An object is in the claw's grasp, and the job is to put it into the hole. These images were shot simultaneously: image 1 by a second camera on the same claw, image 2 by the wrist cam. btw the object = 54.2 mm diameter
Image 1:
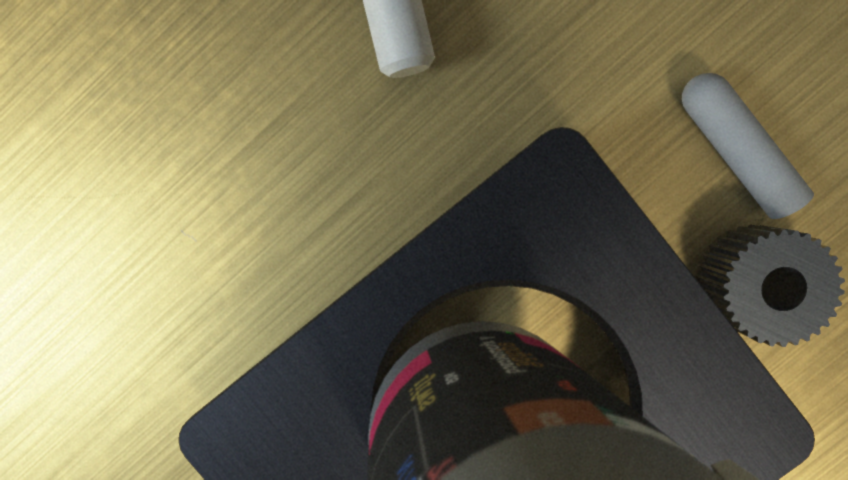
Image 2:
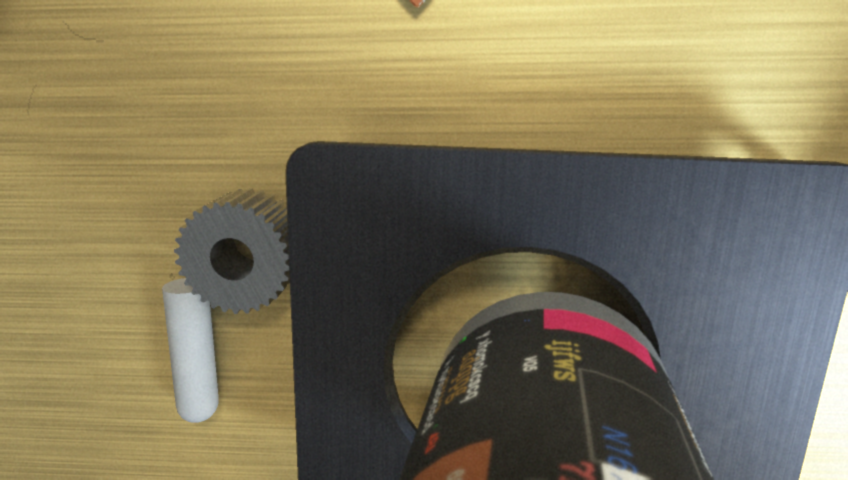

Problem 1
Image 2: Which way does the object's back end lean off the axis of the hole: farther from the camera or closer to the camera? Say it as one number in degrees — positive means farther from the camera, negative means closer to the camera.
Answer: -3.7

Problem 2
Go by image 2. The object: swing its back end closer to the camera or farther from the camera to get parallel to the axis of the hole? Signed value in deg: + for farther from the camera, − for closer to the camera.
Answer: 3.7

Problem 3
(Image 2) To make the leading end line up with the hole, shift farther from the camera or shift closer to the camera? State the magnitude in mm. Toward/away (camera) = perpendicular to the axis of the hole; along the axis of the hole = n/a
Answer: closer, 4 mm

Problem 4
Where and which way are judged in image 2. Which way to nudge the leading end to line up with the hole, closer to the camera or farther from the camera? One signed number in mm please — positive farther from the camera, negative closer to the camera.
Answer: -4

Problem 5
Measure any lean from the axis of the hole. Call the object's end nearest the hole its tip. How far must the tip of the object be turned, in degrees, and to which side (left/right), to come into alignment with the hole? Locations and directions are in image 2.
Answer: 6.3 degrees, left

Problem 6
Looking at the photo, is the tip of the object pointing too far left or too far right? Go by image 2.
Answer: It's pointing too far right.

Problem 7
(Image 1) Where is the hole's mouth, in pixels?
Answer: (505, 413)

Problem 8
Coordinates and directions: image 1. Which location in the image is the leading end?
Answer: (479, 429)

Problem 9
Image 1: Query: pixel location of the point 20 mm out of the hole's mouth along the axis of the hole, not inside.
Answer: (516, 451)

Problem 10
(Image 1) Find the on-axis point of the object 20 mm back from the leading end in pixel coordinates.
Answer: (496, 465)

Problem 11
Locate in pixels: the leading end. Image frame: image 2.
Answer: (549, 394)

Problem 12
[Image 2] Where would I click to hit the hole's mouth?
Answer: (519, 377)

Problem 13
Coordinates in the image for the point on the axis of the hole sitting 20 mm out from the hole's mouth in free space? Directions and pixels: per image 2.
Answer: (527, 426)

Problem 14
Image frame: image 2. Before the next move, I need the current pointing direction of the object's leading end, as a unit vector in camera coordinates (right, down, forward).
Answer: [0.19, -0.24, 0.95]

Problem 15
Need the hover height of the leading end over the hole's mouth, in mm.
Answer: 3 mm

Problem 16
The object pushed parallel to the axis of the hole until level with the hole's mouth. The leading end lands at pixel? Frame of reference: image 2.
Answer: (547, 387)

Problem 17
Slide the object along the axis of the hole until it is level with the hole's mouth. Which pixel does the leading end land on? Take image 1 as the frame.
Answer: (478, 423)

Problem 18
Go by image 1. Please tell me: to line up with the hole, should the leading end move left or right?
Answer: right

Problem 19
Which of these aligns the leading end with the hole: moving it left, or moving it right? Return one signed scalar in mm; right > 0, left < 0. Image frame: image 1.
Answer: 7
